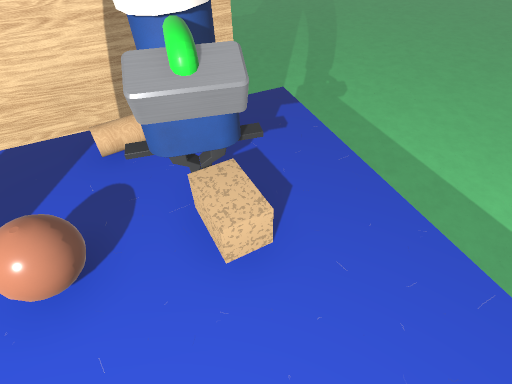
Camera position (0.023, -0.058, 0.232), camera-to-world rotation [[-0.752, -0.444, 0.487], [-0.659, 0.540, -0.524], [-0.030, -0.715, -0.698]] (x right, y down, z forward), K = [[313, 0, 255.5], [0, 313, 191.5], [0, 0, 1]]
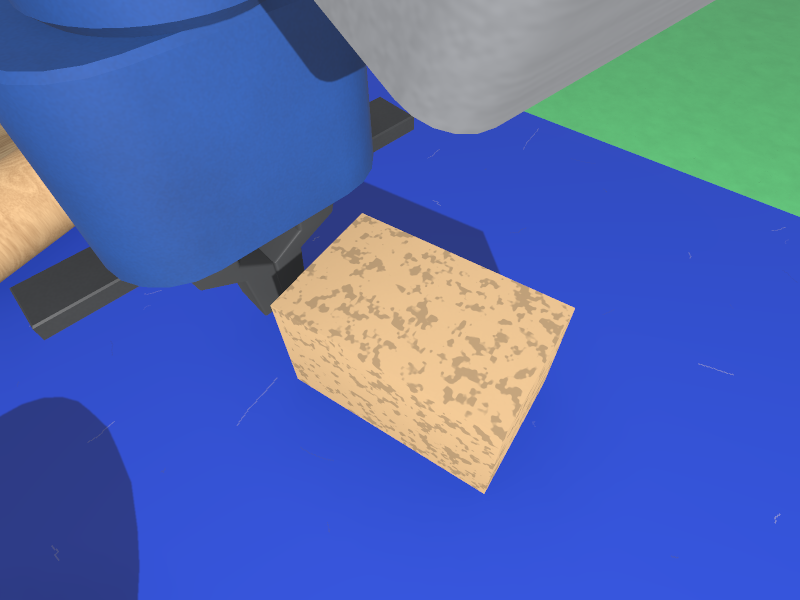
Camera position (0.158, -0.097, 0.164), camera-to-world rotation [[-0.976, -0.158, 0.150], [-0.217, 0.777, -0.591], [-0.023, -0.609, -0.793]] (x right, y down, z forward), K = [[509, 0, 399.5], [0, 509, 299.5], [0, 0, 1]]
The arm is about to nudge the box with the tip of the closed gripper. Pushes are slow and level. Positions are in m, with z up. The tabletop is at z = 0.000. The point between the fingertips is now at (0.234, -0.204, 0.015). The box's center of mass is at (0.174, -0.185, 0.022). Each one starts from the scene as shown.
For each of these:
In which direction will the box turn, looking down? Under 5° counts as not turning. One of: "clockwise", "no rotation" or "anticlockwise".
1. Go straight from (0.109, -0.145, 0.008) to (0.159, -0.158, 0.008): clockwise
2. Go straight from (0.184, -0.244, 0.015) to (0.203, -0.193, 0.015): anticlockwise
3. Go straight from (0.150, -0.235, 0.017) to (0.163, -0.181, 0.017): clockwise
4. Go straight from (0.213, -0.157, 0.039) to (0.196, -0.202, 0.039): clockwise
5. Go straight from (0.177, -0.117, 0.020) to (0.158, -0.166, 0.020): anticlockwise
